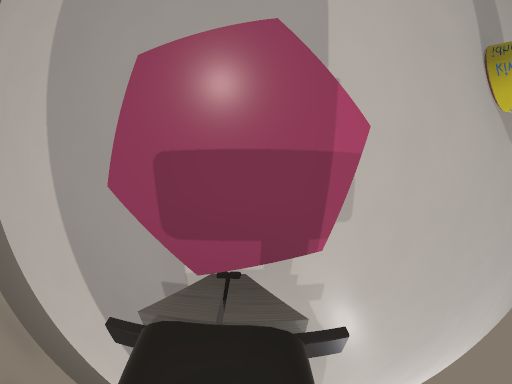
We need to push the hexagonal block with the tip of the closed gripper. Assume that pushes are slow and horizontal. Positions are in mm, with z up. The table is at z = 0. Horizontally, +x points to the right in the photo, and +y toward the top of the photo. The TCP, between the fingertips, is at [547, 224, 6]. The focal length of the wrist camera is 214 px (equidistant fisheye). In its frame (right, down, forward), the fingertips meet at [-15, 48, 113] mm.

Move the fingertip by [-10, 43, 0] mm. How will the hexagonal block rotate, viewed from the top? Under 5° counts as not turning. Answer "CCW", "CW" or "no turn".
CW

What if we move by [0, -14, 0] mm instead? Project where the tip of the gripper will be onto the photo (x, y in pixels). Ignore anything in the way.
[230, 296]
